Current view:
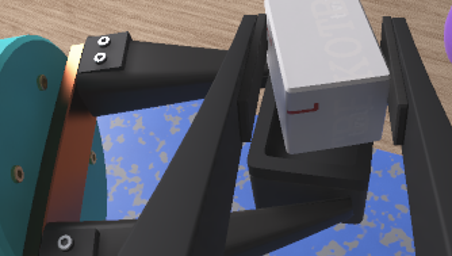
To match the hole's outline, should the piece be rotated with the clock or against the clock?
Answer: with
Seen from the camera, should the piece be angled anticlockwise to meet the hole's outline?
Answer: No
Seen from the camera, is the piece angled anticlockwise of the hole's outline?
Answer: Yes
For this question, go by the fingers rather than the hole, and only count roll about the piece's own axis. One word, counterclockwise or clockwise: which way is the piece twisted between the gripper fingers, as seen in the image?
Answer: counterclockwise
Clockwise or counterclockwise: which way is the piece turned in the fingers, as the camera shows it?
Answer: counterclockwise
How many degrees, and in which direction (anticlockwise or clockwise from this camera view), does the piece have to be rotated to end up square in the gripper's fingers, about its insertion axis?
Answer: 13°, clockwise
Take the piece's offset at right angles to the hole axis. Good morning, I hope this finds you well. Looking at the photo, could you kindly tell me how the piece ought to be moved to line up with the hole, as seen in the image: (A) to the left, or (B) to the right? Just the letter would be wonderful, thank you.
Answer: A
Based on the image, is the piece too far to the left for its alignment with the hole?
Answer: No
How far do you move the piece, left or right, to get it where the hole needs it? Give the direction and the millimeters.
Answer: 0.7 mm left
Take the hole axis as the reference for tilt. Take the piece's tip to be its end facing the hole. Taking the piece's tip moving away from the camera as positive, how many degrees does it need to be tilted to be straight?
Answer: 4°
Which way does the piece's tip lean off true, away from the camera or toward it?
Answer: Toward
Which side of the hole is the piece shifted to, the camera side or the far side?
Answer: The camera side, 4.0 mm.
